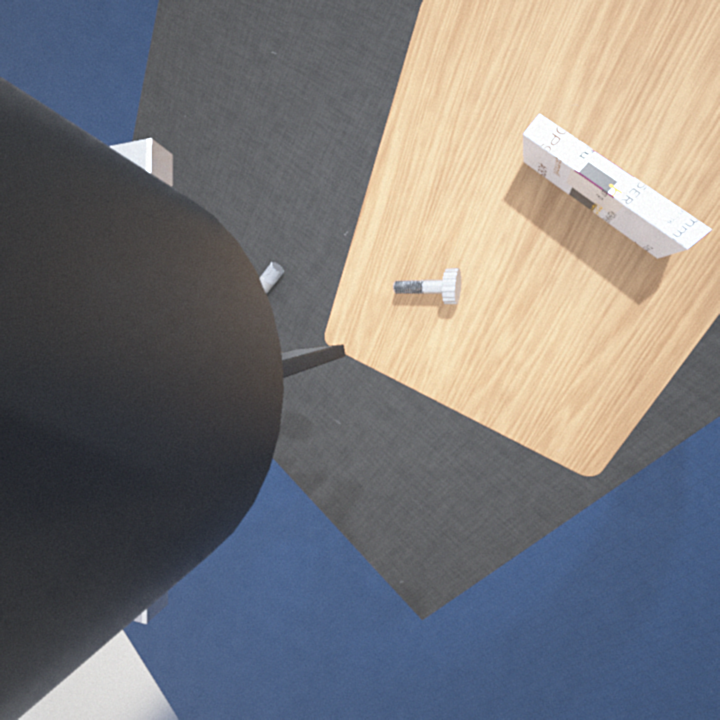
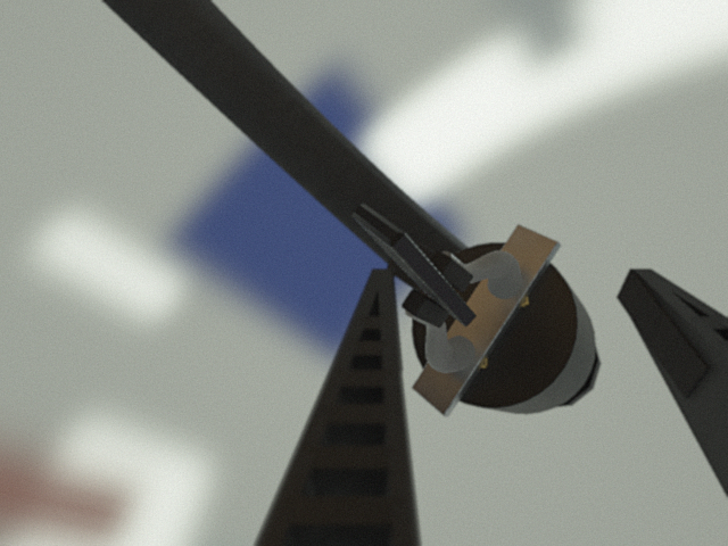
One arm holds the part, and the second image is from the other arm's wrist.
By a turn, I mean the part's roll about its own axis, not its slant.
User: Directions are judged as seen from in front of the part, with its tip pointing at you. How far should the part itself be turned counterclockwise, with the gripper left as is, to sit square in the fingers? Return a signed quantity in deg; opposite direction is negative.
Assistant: 5
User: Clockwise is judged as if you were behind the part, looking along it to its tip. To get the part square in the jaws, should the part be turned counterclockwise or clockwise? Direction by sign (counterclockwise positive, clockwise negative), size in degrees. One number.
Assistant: -5
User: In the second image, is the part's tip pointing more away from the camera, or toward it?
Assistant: toward
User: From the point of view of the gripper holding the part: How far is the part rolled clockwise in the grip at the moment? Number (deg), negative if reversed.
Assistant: -5
